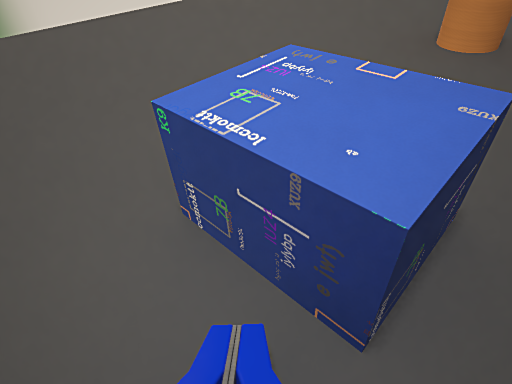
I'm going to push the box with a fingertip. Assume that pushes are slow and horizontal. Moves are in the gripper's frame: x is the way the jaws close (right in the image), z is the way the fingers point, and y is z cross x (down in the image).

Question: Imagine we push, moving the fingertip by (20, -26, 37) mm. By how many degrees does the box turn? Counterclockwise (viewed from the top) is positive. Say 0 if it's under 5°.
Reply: 0

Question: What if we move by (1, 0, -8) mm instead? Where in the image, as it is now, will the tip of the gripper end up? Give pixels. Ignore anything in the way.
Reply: (240, 379)

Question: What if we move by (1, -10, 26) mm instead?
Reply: (245, 294)
